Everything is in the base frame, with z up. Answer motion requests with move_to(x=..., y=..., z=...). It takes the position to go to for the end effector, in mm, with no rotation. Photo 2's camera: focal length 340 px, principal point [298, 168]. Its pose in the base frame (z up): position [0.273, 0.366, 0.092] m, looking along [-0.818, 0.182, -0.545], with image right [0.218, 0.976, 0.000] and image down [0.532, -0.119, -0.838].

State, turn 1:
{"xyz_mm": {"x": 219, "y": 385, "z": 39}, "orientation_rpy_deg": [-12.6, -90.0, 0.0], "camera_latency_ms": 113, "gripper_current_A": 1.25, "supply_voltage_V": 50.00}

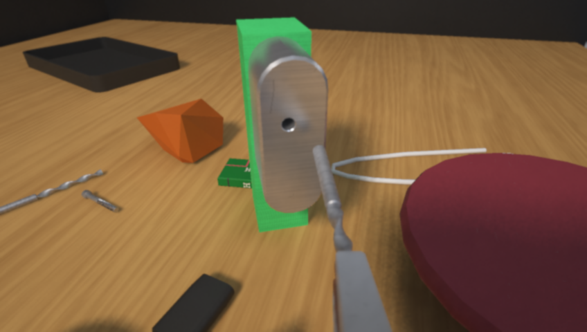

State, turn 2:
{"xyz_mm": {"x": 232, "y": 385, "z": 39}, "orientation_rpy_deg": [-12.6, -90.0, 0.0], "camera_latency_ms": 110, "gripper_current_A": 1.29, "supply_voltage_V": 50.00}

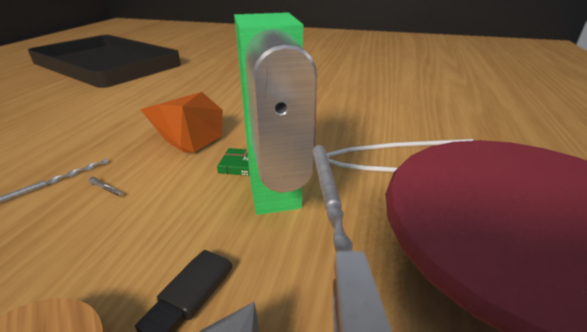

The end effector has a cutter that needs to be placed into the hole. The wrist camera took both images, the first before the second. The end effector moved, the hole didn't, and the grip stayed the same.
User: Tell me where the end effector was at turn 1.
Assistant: {"x": 219, "y": 385, "z": 39}
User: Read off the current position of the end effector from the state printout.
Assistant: {"x": 232, "y": 385, "z": 39}
